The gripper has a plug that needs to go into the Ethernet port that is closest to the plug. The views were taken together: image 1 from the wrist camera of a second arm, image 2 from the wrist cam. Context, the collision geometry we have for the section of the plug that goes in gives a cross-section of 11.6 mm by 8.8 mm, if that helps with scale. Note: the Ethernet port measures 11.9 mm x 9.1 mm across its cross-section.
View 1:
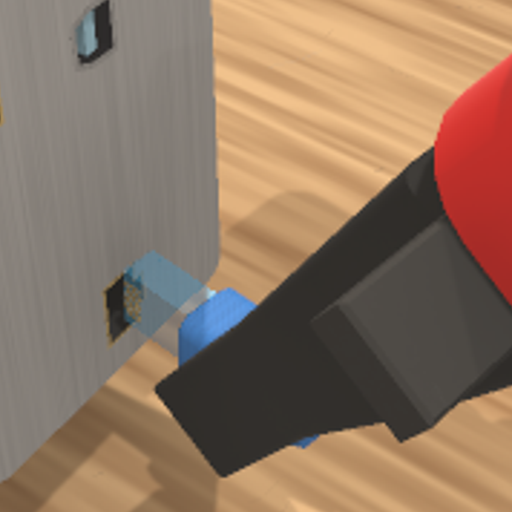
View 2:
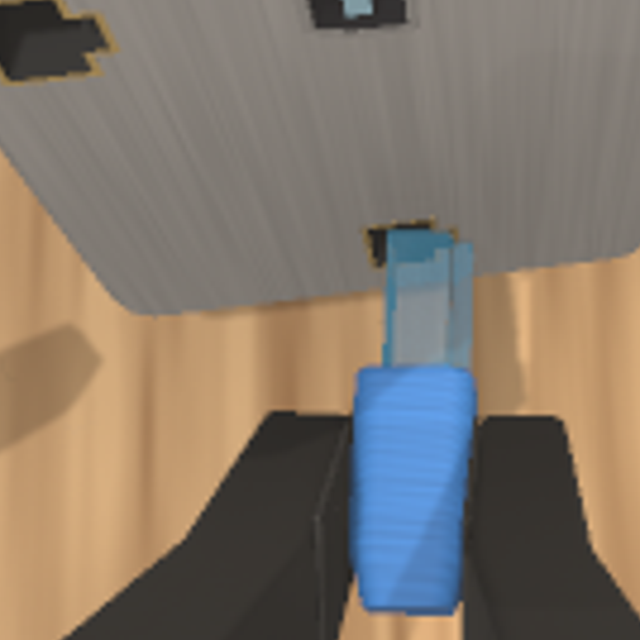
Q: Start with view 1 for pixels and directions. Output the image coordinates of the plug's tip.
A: (138, 284)

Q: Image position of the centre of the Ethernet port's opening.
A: (121, 305)

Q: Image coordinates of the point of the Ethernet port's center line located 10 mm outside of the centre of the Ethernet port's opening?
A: (170, 328)

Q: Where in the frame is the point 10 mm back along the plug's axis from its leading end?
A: (182, 315)

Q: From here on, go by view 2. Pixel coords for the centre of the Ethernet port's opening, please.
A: (402, 244)

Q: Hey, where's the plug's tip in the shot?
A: (422, 246)

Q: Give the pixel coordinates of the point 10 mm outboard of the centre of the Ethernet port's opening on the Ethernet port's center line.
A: (412, 329)

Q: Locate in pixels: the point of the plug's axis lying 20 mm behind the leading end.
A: (416, 426)

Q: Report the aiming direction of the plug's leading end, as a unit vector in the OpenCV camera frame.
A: [0.02, -0.97, 0.23]

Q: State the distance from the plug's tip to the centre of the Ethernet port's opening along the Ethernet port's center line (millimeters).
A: 2.1

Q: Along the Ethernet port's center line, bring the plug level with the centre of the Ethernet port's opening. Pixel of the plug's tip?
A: (420, 229)

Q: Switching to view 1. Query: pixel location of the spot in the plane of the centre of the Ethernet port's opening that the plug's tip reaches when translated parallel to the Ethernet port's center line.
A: (128, 280)

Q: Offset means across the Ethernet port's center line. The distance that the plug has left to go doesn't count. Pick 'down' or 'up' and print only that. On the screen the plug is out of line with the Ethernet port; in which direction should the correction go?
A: down

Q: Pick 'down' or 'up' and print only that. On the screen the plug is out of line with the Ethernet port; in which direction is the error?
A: up

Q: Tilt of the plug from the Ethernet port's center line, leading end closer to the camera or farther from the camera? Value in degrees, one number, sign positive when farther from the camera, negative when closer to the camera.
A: 3

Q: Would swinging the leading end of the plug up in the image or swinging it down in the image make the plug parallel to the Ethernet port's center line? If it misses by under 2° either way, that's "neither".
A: Down

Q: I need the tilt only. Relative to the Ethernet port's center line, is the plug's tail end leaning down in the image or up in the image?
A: Down

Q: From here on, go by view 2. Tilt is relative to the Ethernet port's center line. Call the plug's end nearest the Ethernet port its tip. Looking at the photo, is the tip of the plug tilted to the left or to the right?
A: To the right.
